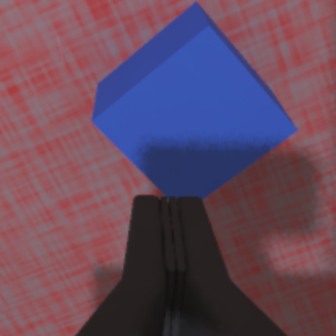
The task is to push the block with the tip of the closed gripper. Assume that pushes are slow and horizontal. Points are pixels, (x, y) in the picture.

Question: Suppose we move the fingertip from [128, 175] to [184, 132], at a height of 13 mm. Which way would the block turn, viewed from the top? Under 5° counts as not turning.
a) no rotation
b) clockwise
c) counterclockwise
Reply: c
